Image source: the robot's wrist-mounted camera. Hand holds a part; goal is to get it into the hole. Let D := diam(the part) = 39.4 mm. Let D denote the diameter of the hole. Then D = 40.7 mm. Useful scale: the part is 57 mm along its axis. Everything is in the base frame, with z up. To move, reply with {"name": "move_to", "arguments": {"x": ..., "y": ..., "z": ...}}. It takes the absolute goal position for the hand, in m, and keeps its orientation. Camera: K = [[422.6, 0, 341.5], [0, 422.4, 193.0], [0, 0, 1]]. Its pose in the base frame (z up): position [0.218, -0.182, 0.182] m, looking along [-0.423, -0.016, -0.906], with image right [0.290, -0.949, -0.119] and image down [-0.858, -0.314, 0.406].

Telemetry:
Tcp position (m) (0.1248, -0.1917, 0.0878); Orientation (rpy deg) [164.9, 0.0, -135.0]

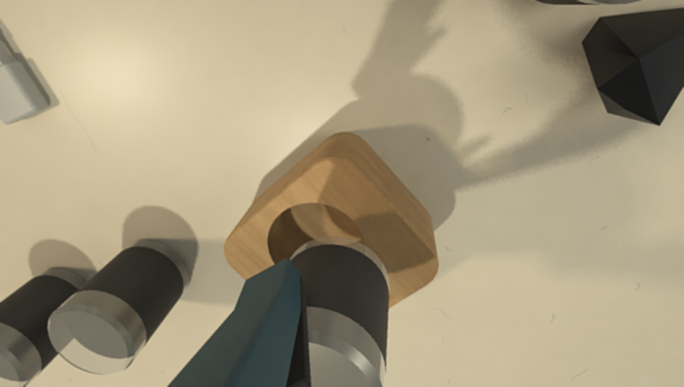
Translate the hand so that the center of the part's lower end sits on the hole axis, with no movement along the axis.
{"name": "move_to", "arguments": {"x": 0.1257, "y": -0.1800, "z": 0.0878}}
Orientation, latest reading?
[164.9, 0.0, -135.0]
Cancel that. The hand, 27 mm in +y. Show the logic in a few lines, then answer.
Now at (0.1248, -0.1917, 0.0878)
Move by (0.0000, 0.0270, 0.0000)
x: 0.1248 + 0.0000 = 0.1248
y: -0.1917 + 0.0270 = -0.1647
z: 0.0878 + 0.0000 = 0.0878
Final answer: {"name": "move_to", "arguments": {"x": 0.1248, "y": -0.1647, "z": 0.0878}}
